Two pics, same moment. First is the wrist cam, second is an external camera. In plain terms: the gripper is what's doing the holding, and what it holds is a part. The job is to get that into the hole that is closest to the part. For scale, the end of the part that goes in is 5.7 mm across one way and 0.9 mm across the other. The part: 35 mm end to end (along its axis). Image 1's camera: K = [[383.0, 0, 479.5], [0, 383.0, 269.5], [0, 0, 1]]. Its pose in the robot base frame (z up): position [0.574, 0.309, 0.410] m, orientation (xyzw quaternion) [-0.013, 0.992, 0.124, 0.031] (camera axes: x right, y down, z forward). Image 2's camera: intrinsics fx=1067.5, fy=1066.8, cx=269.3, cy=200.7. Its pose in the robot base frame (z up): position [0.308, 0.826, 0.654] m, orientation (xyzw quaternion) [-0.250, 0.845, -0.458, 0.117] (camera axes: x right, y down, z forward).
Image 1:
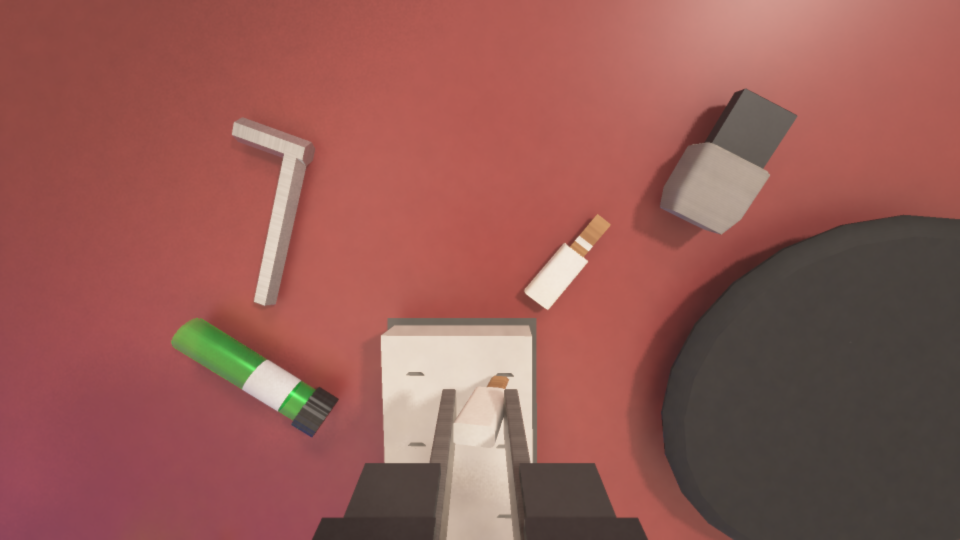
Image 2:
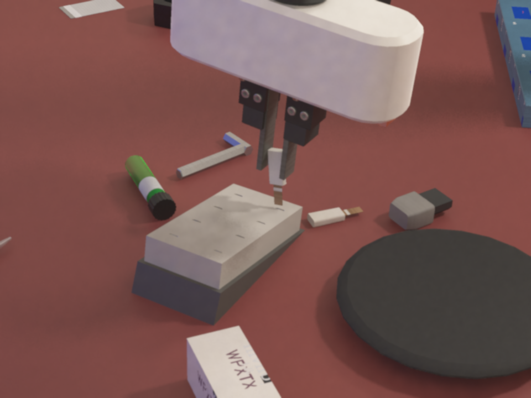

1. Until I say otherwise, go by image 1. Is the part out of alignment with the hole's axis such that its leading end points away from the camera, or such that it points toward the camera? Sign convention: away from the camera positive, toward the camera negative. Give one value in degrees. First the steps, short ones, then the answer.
Leading end at (500, 377)
30 mm back along its center line: (477, 425)
If it were straight, that would be at (498, 422)
The difference has a component of 5.0 px away from the camera
At about 4.12 px/mm, that's 5.0 / 4.12 = 1.2 mm
Its rear end leans asin(1.2 / 30) = 2° that way, so its leading end points toward the camera
Final answer: -2
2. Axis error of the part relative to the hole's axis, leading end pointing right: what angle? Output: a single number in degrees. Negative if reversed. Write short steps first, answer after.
Leading end at (500, 377)
30 mm back along its center line: (477, 425)
If it were straight, that would be at (498, 422)
The difference has a component of 20.9 px left
At about 4.25 px/mm, that's 20.9 / 4.25 = 4.9 mm
Its rear end leans asin(4.9 / 30) = 9° that way, so its leading end points right
Final answer: 9
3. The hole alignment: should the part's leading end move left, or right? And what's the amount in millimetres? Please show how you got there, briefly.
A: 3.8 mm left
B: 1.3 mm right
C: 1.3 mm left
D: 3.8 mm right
Leading end at (500, 377), hole at (504, 374)
Gap along the axis ≈ 2.5 mm
Pushed straight in, it lands at (500, 374)
Its miss has a component of 4.2 px left
Scale that way ≈ 3.15 px/mm
Offset = 4.2 / 3.15 = 1.3 mm
Final answer: B
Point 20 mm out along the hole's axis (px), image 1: (504, 400)
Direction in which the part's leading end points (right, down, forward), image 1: [0.23, -0.11, 0.97]
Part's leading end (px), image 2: (278, 204)
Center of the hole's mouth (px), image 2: (280, 209)
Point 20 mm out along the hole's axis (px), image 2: (284, 178)
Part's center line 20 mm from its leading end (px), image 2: (277, 173)
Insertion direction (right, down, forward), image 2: [-0.12, 0.90, 0.42]
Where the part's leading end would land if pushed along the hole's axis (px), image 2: (278, 208)
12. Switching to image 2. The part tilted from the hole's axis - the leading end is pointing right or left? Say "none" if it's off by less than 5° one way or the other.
Right
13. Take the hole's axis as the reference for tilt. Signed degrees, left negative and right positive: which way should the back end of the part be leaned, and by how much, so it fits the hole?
+9°
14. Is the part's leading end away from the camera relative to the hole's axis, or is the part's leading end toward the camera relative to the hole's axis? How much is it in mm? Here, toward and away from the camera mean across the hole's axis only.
0.6 mm away
